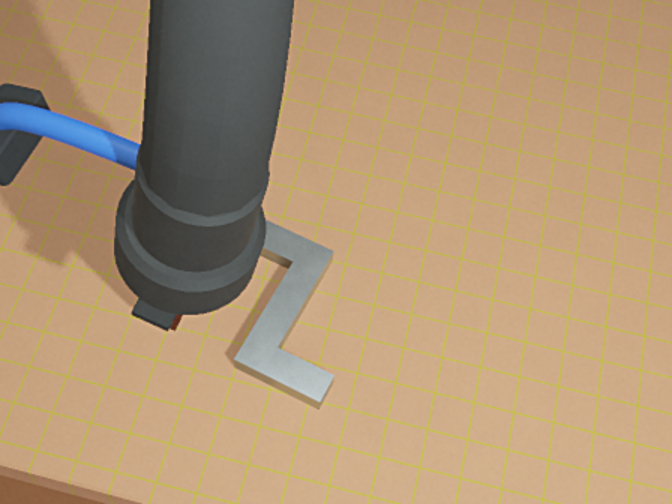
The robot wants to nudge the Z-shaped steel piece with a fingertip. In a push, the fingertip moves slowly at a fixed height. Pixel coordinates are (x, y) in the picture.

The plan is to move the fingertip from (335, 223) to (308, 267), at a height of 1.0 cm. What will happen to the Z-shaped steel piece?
It slides along with almost no turn.
